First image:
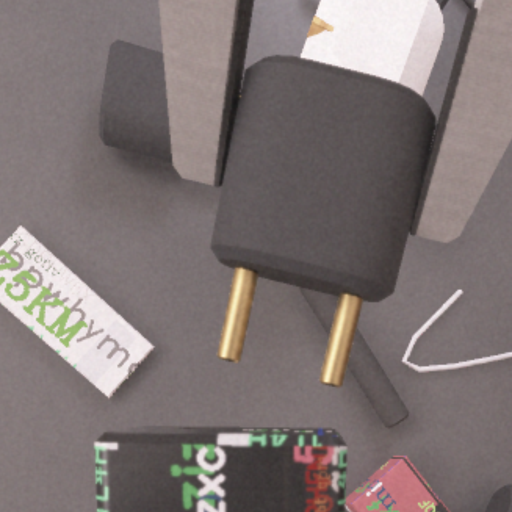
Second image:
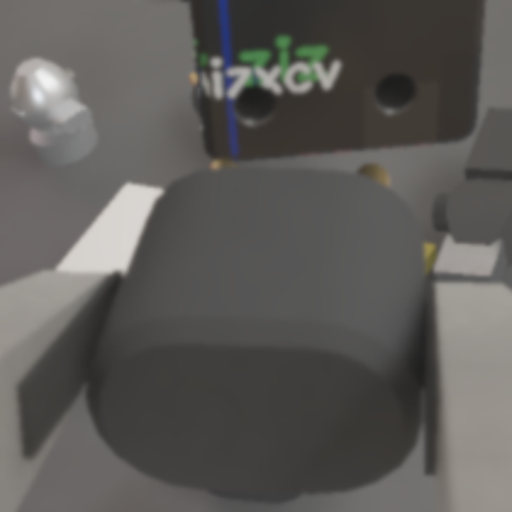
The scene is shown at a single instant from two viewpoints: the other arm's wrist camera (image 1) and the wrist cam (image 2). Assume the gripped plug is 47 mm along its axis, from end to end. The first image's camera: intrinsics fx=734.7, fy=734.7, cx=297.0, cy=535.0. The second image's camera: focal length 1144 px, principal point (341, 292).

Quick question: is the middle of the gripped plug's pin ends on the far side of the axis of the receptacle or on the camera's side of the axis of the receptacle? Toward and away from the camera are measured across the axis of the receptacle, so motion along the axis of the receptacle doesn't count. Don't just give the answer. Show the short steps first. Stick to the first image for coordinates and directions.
The first image: tip at (279, 373), receptacle at (248, 429)
The second image: tip at (298, 174), receptacle at (325, 99)
Let g be the gap along the axis, d the offset away from the first image's camera, and s the offset to the right in the first image
s ≈ 5.4 mm
In the first image it looks 10.0 mm out along the axis: 1.0 g + 0.04 d = 10.0
In the second image it looks 8.1 mm out along the axis: 0.49 g + 0.86 d - 0.15 s = 8.1
Solving: g = 9.8 mm, d = 4.8 mm
Answer: far side
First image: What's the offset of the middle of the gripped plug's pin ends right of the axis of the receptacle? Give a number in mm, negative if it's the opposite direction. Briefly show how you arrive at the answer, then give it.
Tip at (279, 373), receptacle at (248, 429)
Gap along the axis ≈ 9.9 mm
Pushed straight in, it lands at (278, 428)
Its miss has a component of 30.1 px right
Scale that way ≈ 5.55 px/mm
Offset = 30.1 / 5.55 = 5.4 mm
Answer: 5.4
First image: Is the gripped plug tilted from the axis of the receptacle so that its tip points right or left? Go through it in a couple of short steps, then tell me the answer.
Tip at (279, 373)
30 mm back along its center line: (318, 199)
If it were straight, that would be at (280, 196)
The difference has a component of 37.2 px right
At about 5.77 px/mm, that's 37.2 / 5.77 = 6.4 mm
Its tail end leans asin(6.4 / 30) = 12° that way, so its tip points left
Answer: left
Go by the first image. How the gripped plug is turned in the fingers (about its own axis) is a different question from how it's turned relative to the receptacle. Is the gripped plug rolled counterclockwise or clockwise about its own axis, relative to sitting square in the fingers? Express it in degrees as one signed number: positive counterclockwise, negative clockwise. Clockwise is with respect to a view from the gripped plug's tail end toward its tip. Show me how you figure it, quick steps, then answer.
Across its tip, its midline runs from (216, 358) to (341, 388)
Square in the fingers, that would run from (216, 358) to (341, 388)
So it's rolled about 0°
Answer: 0
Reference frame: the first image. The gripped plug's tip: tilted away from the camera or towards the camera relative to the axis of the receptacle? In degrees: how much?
3° away
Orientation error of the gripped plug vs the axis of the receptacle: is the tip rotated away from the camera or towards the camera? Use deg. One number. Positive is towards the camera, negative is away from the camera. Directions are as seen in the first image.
-3
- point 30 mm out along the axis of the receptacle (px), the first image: (248, 250)
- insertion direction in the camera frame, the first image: [-0.01, 0.98, 0.18]
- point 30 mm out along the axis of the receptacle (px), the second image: (363, 224)
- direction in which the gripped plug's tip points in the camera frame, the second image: [0.07, -0.59, 0.81]
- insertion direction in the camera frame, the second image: [-0.15, -0.60, 0.78]
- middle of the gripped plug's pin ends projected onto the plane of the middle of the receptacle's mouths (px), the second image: (289, 136)
